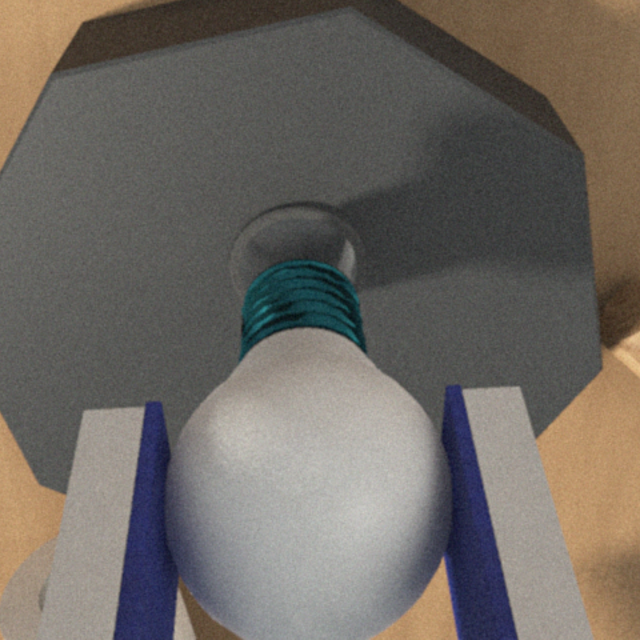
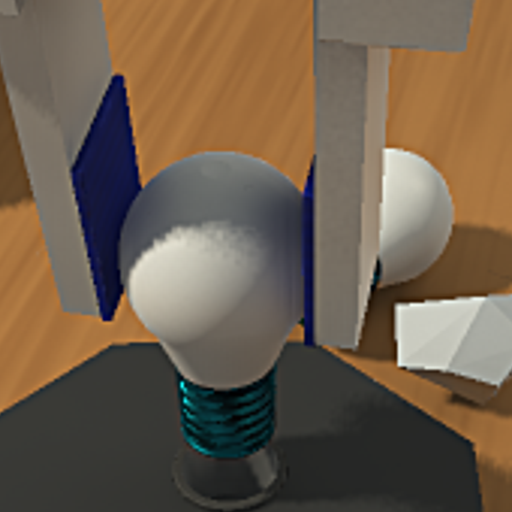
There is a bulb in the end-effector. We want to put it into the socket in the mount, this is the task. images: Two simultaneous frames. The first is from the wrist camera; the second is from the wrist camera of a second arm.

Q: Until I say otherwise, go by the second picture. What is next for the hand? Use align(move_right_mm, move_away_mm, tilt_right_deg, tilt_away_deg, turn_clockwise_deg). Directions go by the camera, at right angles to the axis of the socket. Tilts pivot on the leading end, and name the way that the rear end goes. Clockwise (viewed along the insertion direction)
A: align(-0.2, 0.1, 0, 0, 0)
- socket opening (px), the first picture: (298, 268)
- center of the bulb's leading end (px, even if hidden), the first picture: (301, 305)
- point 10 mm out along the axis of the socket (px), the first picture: (299, 306)
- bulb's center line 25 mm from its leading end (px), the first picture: (306, 426)
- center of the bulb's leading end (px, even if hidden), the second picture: (228, 427)
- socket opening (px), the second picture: (229, 465)
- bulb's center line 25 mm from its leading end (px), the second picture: (223, 315)
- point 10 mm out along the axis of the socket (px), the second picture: (227, 425)
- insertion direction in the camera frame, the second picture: [0.05, 0.67, 0.74]
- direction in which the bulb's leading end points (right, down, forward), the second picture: [0.04, 0.66, 0.75]
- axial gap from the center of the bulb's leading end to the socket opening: 10 mm
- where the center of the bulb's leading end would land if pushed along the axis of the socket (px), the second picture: (230, 466)
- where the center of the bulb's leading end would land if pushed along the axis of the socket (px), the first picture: (300, 269)
